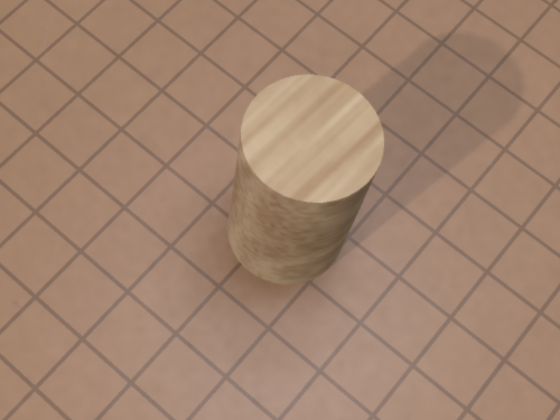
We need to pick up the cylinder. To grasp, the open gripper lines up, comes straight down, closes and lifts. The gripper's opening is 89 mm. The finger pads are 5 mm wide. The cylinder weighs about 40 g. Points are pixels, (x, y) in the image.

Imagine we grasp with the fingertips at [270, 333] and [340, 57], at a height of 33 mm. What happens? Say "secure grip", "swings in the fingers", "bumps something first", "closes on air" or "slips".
secure grip
